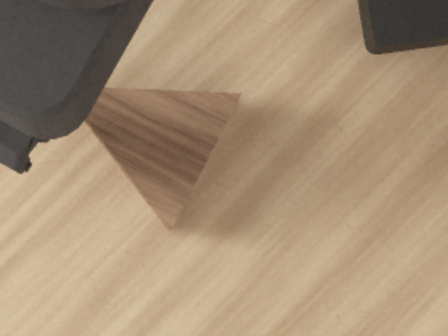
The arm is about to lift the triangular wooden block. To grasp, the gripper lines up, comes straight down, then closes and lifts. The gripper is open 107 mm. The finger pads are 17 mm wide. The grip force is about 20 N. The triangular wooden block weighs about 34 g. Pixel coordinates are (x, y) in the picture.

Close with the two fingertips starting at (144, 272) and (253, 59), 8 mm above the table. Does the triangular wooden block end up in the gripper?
Yes
